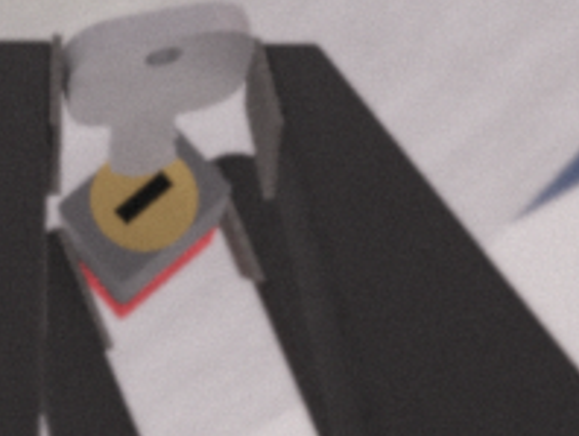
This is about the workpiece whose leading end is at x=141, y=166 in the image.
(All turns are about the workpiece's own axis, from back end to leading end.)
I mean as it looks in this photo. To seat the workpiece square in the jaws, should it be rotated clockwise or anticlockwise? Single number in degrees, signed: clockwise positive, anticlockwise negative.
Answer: +12

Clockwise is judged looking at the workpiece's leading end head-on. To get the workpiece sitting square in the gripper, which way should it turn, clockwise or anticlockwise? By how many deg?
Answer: anticlockwise, 12°

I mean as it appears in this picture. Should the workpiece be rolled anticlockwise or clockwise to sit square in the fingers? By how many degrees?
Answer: clockwise, 12°
